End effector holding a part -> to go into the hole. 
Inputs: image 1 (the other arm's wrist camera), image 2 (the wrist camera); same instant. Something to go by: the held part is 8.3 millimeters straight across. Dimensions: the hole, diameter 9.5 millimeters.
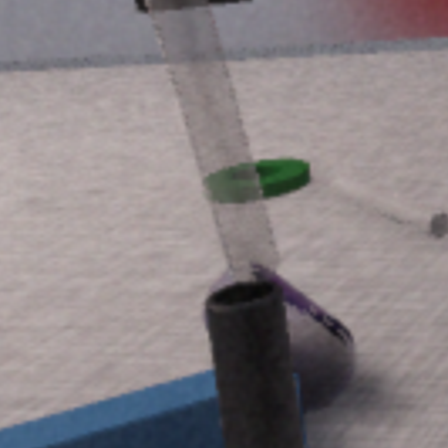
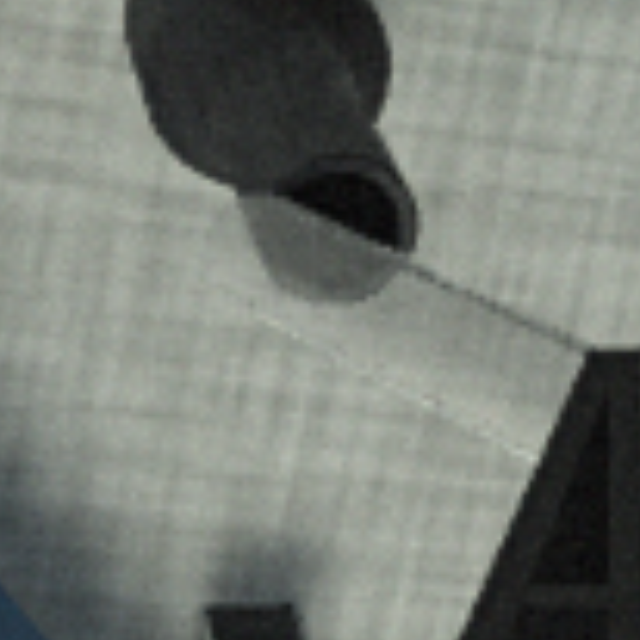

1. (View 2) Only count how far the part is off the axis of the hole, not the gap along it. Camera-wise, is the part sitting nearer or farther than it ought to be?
nearer
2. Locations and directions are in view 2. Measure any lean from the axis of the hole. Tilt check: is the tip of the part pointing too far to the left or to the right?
left
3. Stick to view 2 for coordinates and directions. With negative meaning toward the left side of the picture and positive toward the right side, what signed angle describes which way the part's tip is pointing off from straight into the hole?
-24°
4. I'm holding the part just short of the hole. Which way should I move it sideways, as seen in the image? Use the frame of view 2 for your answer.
Right.
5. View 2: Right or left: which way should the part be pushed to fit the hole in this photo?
It should be pushed to the right.
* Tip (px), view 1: (255, 266)
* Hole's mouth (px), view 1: (243, 293)
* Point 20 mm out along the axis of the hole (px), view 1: (226, 169)
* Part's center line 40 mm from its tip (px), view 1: (196, 64)
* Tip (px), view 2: (252, 247)
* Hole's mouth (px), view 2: (338, 231)
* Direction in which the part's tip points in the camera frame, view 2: [-0.60, -0.18, 0.77]
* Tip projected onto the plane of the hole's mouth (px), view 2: (248, 238)
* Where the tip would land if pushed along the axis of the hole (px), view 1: (257, 277)
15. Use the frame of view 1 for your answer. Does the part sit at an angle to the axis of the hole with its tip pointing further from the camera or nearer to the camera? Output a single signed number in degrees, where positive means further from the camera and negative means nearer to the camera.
24
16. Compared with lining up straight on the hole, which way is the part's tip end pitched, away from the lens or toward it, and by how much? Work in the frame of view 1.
Away from the lens, 24°
